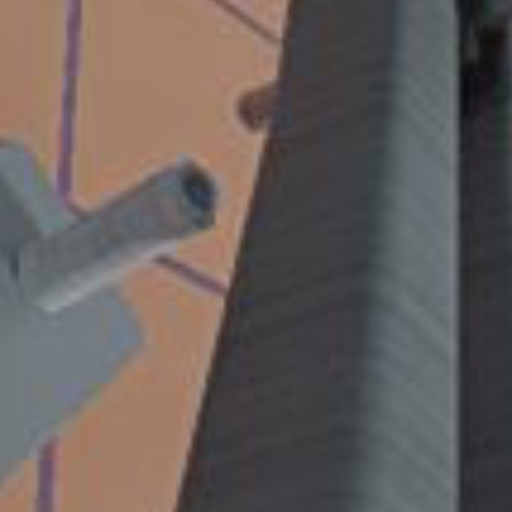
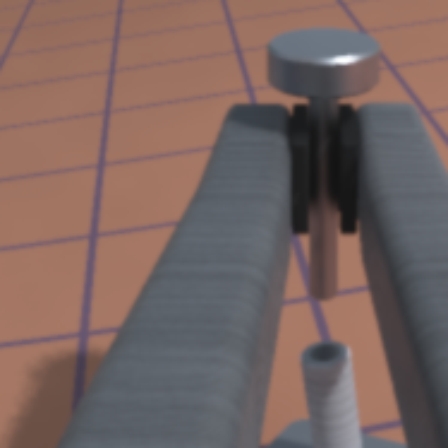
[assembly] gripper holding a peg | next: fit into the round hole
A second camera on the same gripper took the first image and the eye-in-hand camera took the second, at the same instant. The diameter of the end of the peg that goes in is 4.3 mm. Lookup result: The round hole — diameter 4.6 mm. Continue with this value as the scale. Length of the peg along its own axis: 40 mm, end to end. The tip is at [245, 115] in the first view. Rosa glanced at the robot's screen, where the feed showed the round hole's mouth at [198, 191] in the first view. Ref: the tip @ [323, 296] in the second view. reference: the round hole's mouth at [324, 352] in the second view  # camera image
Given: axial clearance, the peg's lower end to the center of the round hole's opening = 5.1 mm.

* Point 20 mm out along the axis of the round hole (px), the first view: [351, 107]
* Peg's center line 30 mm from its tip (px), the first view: [496, 8]
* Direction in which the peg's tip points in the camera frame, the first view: [-0.86, 0.37, 0.35]
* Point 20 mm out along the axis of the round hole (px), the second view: [308, 233]
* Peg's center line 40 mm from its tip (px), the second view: [323, 45]
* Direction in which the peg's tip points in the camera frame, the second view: [0.00, 0.96, 0.28]
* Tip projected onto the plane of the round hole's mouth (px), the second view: [326, 325]
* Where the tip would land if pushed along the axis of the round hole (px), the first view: [208, 136]
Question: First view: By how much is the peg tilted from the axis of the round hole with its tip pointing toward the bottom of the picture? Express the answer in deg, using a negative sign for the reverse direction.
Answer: -6
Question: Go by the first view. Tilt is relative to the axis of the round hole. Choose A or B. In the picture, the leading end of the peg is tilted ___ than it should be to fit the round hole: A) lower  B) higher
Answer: B
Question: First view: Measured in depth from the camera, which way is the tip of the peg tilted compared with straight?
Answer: Toward the camera
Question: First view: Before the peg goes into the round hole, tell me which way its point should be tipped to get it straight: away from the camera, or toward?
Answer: Away
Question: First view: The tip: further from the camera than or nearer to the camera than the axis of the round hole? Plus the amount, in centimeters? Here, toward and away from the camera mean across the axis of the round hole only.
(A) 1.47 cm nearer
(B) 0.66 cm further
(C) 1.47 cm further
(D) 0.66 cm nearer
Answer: B
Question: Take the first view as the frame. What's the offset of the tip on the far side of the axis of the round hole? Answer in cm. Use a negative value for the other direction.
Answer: 0.66
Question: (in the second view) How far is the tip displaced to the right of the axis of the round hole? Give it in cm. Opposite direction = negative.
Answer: 0.09
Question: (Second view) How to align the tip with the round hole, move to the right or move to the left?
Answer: Left
